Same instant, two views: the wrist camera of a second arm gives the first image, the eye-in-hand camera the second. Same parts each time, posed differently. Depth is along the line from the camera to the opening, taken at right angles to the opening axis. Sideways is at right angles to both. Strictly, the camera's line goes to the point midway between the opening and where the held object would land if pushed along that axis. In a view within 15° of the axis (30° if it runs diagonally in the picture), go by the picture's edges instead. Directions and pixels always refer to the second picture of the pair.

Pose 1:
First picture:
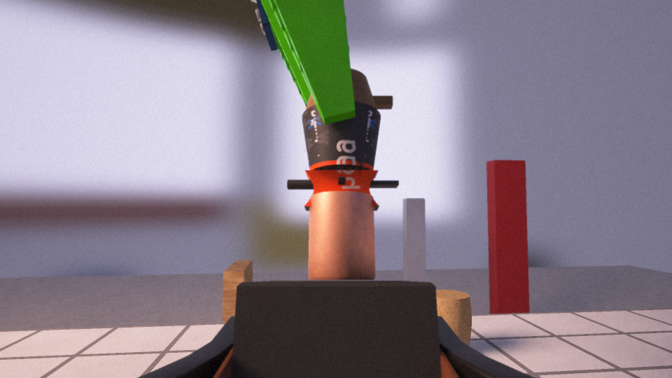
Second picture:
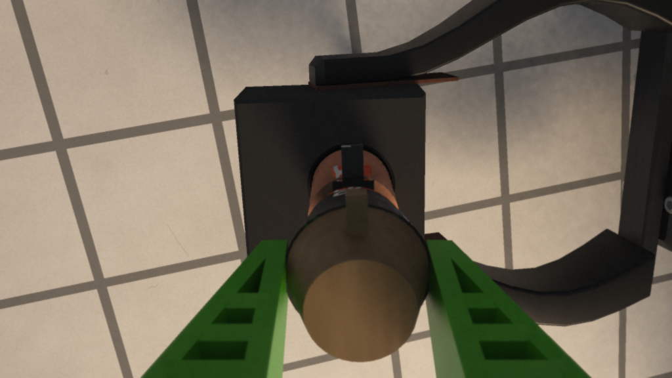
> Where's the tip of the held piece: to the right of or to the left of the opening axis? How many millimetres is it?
0.0 mm

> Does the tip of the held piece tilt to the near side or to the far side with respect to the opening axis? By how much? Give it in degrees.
0 degrees
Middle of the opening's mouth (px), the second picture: [351, 185]
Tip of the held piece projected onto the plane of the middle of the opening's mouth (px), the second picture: [351, 185]
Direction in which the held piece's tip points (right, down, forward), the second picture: [0.00, -0.31, 0.95]

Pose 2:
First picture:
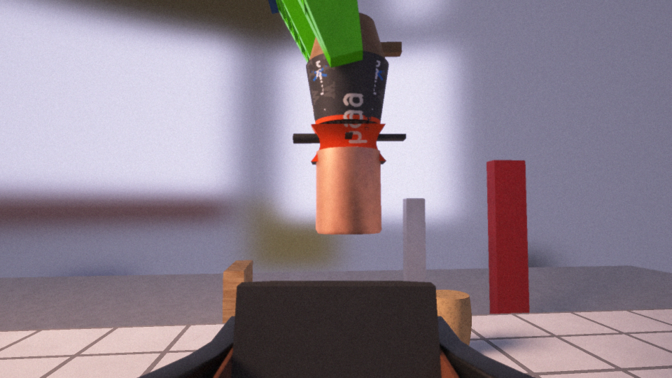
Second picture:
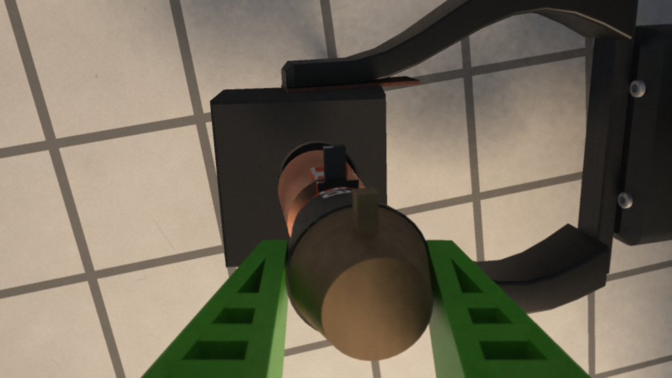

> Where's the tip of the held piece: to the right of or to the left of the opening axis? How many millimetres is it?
0.3 mm left
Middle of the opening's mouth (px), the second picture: [318, 180]
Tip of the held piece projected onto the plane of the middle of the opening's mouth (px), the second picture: [318, 172]
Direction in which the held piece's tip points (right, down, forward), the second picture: [-0.17, -0.29, 0.94]

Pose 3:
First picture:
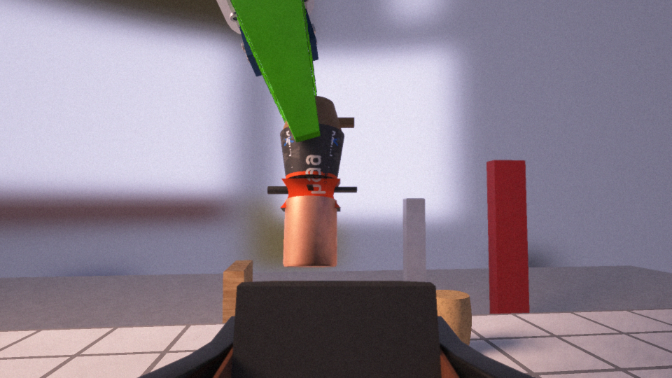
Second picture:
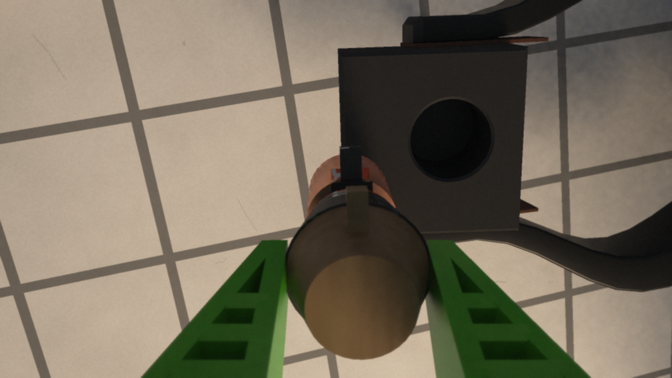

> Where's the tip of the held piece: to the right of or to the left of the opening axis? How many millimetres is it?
26.6 mm left

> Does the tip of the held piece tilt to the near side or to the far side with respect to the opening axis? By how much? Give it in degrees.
0 degrees
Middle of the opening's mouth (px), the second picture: [451, 140]
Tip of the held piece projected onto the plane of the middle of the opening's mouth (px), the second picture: [347, 185]
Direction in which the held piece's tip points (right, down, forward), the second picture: [-0.01, -0.28, 0.96]

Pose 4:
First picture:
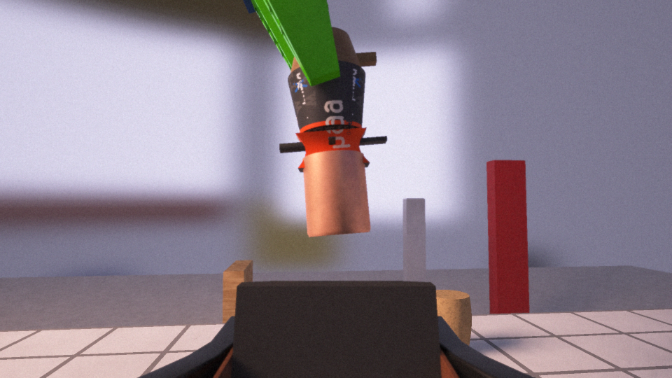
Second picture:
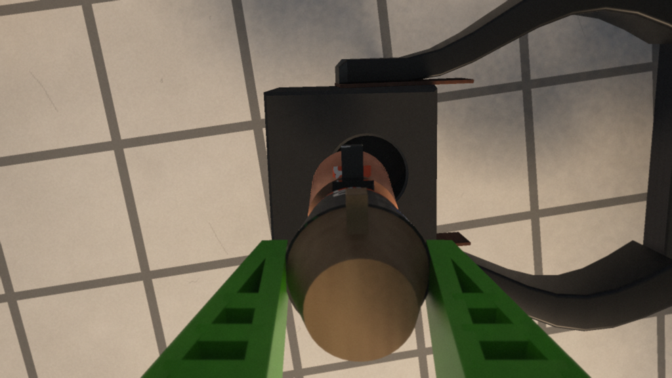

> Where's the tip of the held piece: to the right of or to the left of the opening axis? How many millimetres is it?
3.1 mm left

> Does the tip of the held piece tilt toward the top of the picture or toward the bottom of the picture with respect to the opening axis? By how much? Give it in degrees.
4 degrees up
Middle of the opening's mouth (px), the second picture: [367, 173]
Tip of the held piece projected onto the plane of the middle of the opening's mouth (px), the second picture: [355, 175]
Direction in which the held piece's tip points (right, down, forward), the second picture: [0.00, -0.30, 0.95]

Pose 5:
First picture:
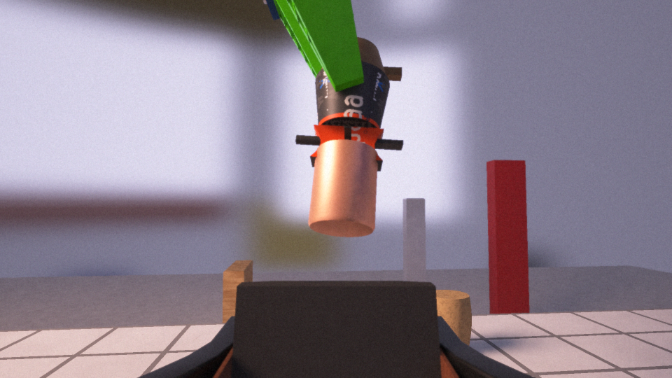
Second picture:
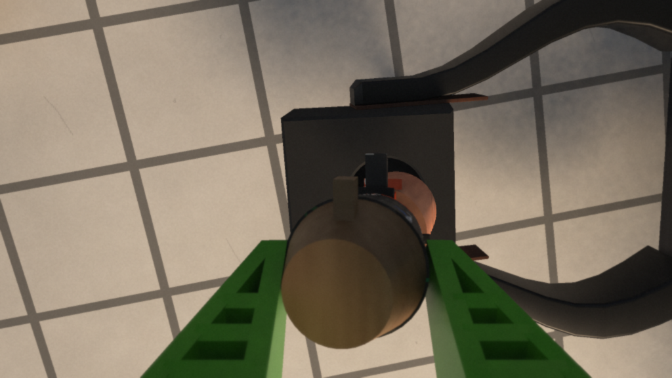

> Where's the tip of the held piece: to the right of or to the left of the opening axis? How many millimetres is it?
2.9 mm right

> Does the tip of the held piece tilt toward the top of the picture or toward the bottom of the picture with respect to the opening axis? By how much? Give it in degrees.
4 degrees down
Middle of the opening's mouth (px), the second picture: [386, 195]
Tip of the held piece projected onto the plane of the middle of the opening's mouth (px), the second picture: [397, 194]
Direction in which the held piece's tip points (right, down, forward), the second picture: [0.24, -0.17, 0.96]

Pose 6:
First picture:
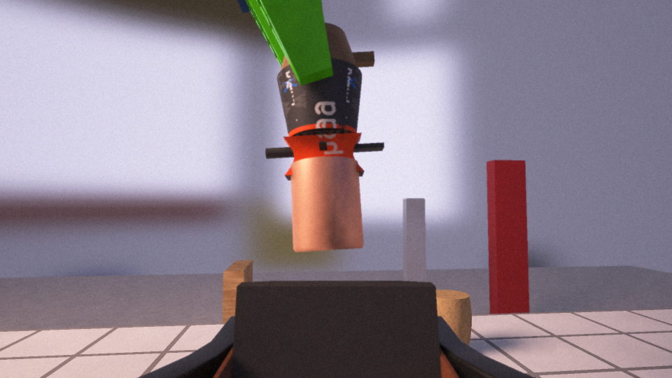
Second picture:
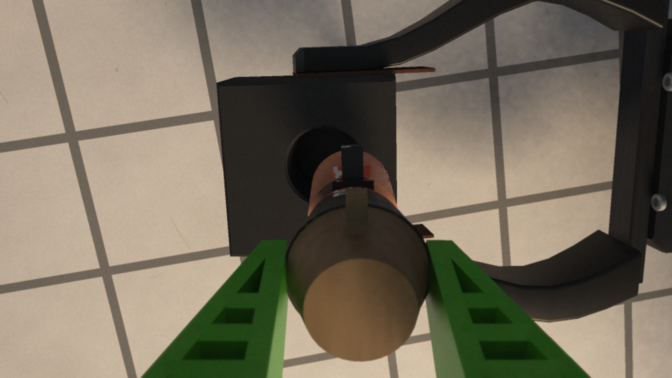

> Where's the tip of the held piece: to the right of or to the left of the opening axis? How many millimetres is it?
6.6 mm right

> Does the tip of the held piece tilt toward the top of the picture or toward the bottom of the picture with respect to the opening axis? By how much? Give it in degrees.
3 degrees up
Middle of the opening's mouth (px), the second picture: [325, 166]
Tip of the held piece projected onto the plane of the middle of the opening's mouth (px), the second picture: [352, 179]
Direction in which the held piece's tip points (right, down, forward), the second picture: [0.00, -0.30, 0.95]
